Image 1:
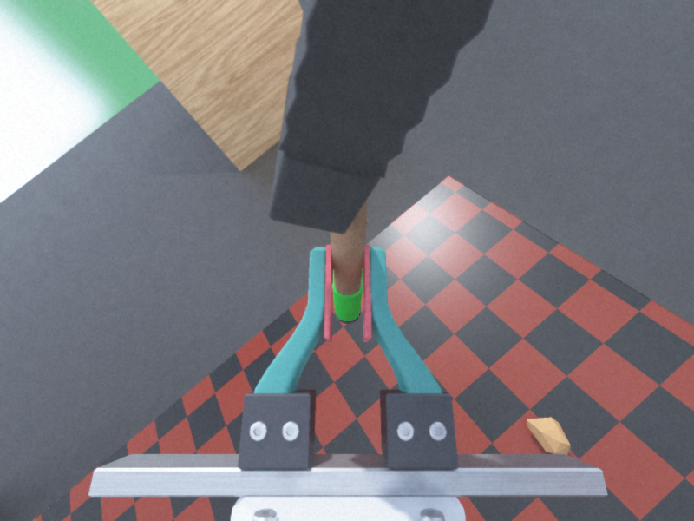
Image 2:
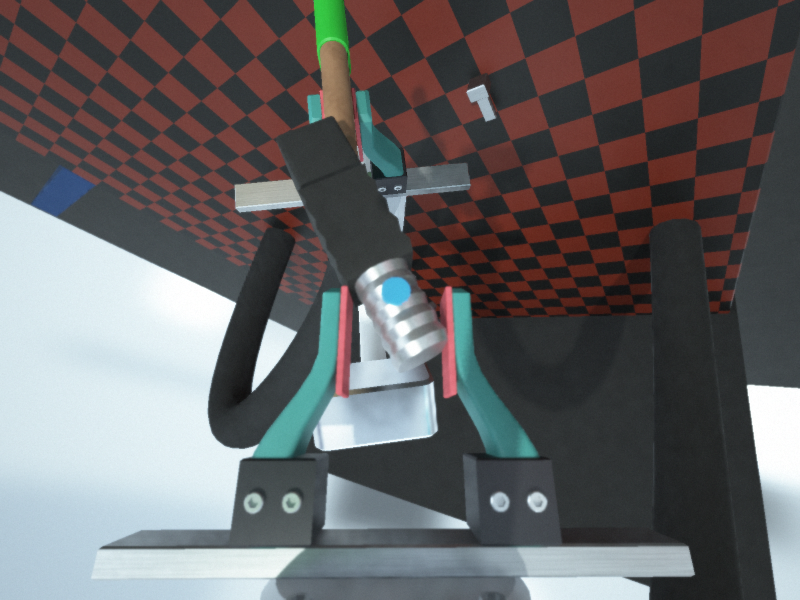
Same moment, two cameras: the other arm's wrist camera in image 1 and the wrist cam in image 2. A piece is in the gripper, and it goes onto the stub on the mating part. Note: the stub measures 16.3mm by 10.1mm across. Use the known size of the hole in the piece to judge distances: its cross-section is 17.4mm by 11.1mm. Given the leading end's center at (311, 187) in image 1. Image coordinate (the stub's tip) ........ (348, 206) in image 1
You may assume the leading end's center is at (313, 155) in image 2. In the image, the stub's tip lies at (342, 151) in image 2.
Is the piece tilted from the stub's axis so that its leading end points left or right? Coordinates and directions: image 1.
Left

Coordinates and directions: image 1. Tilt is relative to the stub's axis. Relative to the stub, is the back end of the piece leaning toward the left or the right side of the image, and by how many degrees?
Toward the right side, 20 degrees

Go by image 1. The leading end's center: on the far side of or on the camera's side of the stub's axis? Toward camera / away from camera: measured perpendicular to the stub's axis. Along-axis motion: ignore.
Far side

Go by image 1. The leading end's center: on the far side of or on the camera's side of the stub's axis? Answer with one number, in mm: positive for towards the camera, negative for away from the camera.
-4.0

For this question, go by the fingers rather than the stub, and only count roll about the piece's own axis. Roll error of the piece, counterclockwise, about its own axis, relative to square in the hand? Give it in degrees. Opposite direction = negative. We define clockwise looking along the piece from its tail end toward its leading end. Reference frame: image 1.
0

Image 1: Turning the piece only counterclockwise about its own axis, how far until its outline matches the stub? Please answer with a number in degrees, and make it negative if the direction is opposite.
0

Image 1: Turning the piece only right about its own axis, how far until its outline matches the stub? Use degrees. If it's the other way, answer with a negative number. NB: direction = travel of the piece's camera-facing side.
0

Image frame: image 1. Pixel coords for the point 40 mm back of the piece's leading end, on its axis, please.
(377, 18)

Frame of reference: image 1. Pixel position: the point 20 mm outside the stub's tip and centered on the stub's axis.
(348, 145)

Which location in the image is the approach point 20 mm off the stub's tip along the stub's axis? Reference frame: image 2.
(347, 200)

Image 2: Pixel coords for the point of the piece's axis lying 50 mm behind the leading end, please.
(380, 278)

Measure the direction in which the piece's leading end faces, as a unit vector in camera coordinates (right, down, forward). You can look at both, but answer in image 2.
[-0.46, -0.83, 0.31]

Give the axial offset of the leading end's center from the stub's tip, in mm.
3.5 mm

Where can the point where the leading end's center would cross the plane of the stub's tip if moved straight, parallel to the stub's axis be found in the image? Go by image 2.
(313, 147)

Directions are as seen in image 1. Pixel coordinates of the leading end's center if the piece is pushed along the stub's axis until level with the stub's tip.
(312, 196)

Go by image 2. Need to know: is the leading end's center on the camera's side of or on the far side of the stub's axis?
Camera's side

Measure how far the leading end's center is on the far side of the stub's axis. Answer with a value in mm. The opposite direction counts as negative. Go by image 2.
-2.1

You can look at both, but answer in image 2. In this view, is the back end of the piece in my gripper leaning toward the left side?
No

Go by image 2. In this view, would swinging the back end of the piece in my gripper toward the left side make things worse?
No
